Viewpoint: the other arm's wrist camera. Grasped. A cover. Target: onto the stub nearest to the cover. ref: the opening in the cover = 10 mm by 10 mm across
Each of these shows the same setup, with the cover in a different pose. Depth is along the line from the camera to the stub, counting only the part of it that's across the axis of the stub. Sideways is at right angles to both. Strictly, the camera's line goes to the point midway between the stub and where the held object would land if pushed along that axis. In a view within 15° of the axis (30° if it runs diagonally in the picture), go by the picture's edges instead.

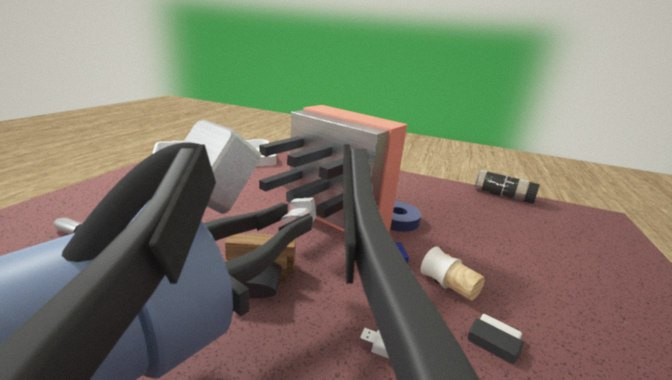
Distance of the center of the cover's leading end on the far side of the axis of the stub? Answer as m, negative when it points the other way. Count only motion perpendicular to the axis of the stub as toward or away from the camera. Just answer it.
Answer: 0.0014
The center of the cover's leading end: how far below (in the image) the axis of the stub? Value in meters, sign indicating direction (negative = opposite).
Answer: -0.0079
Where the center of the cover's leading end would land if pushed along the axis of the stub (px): (315, 203)
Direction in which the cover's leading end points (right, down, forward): [0.17, -0.16, 0.97]

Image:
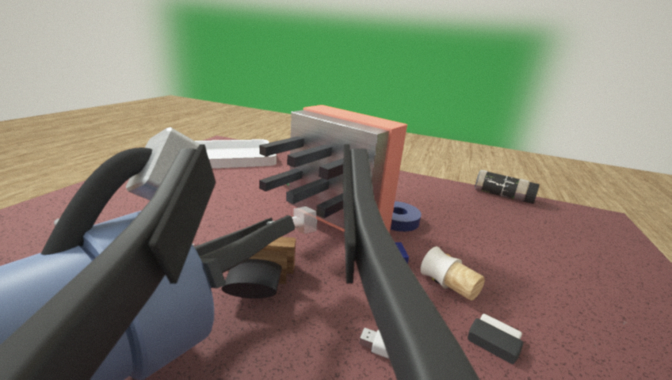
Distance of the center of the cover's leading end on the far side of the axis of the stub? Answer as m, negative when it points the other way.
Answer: 0.0007
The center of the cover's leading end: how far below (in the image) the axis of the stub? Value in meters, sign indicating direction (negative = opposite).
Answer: 0.0017
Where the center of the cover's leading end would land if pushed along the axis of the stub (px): (320, 213)
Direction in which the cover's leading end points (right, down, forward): [0.84, -0.14, 0.53]

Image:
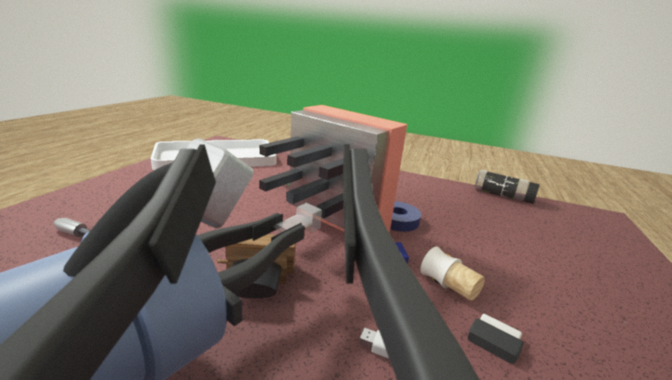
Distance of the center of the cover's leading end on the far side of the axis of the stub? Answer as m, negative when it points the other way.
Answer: 0.0000
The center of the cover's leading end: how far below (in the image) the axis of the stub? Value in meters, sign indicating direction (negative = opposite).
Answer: 0.0000
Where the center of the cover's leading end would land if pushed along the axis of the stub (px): (320, 211)
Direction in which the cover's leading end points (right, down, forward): [0.62, -0.26, 0.74]

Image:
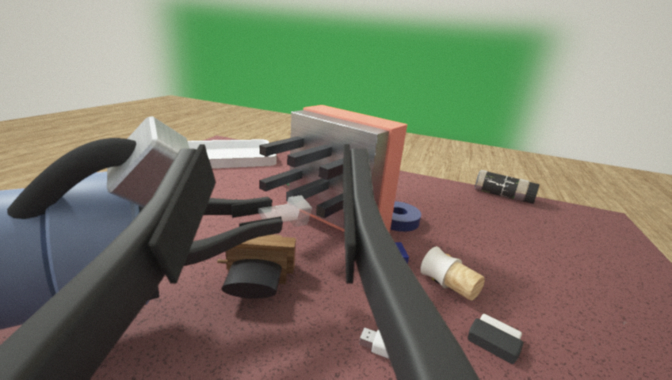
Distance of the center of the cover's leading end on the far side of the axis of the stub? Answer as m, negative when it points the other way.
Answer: -0.0058
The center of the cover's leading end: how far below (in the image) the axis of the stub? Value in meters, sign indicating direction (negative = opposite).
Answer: -0.0070
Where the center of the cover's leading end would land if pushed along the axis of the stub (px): (321, 202)
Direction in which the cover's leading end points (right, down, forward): [0.79, -0.09, 0.61]

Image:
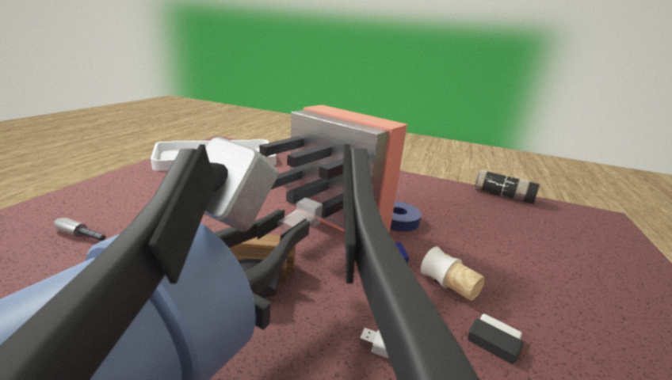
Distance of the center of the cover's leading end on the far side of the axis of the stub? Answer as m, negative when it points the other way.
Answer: -0.0031
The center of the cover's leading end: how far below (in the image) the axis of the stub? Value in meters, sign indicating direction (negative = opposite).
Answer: -0.0042
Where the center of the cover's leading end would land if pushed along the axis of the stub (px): (320, 206)
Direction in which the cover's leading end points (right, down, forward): [0.50, -0.31, 0.81]

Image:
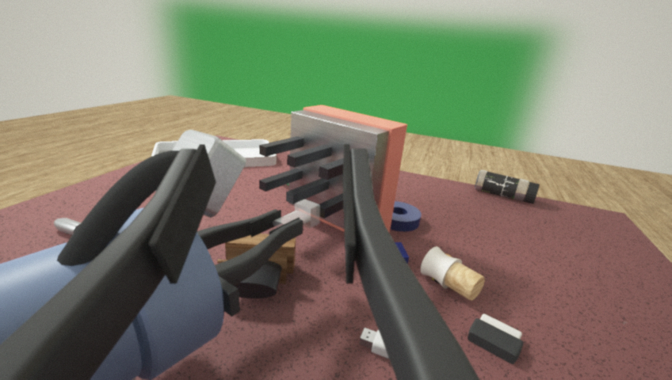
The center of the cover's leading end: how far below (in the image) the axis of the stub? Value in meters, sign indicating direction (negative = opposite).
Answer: -0.0036
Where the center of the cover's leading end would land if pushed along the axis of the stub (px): (319, 207)
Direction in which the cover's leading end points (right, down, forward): [0.62, -0.26, 0.74]

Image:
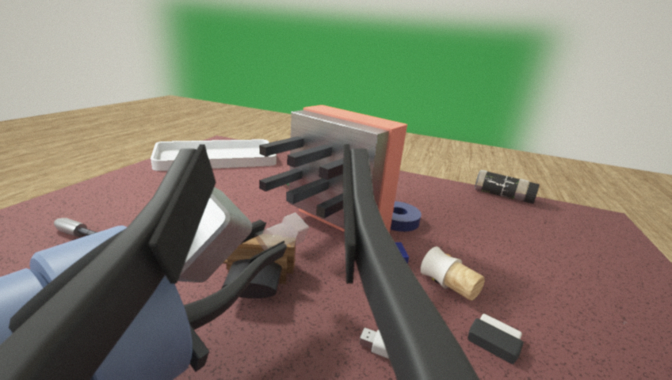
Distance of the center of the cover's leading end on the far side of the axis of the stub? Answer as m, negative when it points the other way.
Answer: -0.0032
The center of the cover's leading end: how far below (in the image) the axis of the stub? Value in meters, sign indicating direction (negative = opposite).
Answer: 0.0034
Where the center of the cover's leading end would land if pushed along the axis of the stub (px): (324, 214)
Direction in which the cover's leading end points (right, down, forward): [0.69, -0.24, 0.69]

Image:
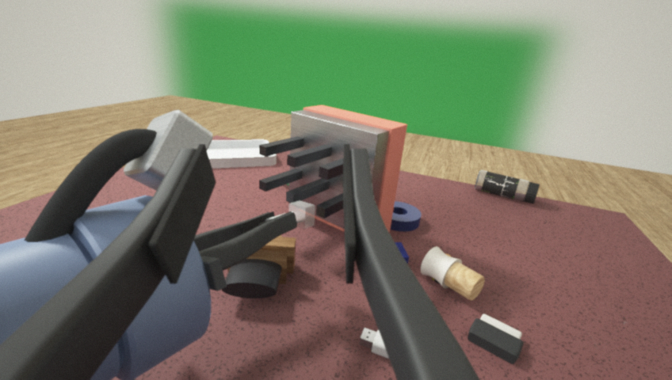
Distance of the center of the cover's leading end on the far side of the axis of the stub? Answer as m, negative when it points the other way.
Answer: -0.0033
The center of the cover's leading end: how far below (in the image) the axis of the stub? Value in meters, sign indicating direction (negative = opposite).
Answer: -0.0042
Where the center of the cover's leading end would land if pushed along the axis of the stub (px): (320, 206)
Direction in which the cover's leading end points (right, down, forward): [0.61, -0.16, 0.78]
